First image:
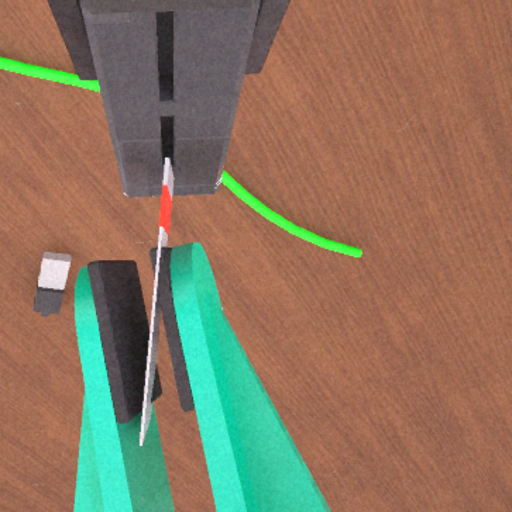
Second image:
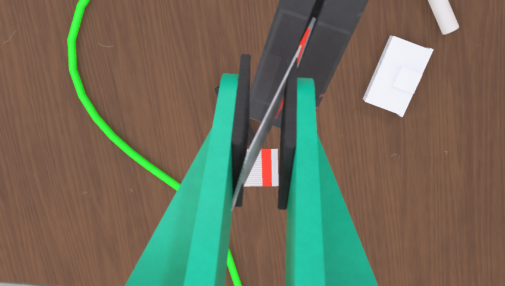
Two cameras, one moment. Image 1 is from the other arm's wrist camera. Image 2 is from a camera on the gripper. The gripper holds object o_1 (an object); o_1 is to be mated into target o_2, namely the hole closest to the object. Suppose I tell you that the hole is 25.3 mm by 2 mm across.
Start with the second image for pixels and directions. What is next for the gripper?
Swing the object's tail end 9° right and 8° towards the camera, pivoting on its tip. Move the object 1 mm right and 6 mm towards the camera. Then guide it straight in.

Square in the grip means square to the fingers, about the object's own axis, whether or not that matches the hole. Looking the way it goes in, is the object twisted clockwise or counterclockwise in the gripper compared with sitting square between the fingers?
It's twisted clockwise in the gripper.

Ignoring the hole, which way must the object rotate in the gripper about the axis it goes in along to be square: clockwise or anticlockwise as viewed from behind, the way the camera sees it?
anticlockwise
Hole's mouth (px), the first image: (167, 145)
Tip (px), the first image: (170, 168)
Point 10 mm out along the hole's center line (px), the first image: (170, 208)
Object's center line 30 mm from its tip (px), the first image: (152, 361)
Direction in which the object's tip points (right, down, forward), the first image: [0.09, -0.98, 0.18]
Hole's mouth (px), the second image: (308, 30)
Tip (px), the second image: (300, 57)
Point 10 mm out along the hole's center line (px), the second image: (303, 53)
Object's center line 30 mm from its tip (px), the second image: (255, 149)
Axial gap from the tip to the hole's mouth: 2 mm
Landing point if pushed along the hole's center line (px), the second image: (301, 53)
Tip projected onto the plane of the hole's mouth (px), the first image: (169, 157)
